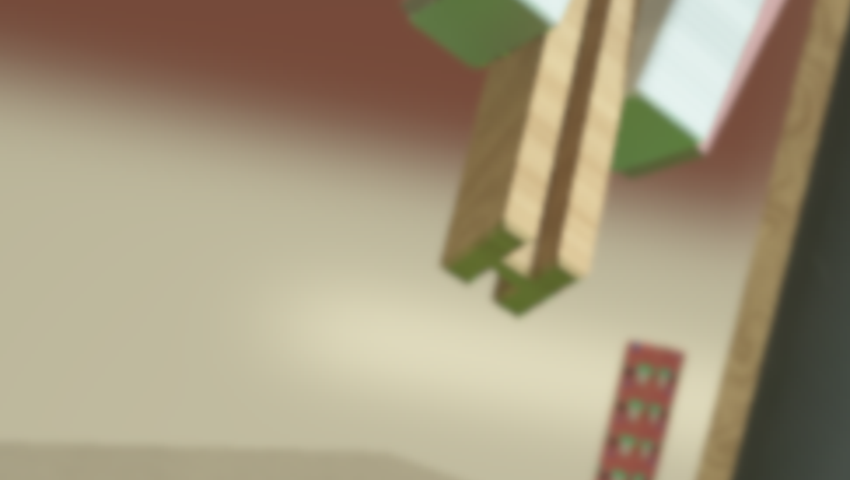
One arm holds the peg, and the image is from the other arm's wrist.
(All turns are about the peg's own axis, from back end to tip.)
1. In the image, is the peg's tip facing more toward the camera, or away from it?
toward
